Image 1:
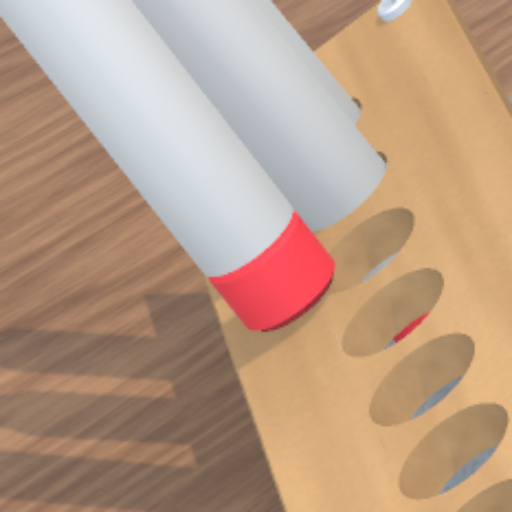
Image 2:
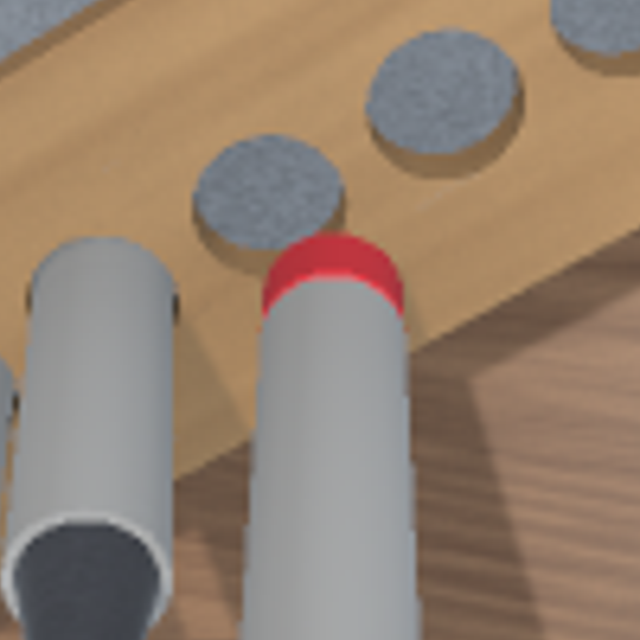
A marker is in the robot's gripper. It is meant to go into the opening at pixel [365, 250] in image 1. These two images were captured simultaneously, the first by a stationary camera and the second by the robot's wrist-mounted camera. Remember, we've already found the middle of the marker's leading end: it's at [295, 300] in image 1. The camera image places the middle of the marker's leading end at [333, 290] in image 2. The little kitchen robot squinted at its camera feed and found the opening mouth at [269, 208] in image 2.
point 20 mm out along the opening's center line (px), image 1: [254, 117]
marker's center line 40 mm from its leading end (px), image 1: [75, 20]
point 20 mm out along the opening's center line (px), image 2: [279, 323]
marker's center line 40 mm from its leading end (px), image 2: [330, 564]
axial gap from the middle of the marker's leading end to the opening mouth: 0.5 mm
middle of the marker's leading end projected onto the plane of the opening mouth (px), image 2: [332, 287]
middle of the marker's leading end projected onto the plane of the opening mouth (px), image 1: [297, 303]
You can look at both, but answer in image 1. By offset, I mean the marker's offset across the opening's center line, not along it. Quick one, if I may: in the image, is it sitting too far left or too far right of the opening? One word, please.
left
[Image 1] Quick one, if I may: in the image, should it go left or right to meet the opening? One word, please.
right
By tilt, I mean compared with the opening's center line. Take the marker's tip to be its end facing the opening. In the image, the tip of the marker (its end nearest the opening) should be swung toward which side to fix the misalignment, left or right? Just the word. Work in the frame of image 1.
right
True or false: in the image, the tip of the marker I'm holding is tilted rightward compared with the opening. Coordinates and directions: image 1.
False
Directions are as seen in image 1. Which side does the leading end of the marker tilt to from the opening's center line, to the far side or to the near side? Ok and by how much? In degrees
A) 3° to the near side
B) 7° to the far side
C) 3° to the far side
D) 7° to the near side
A
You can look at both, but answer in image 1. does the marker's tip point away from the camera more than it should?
no
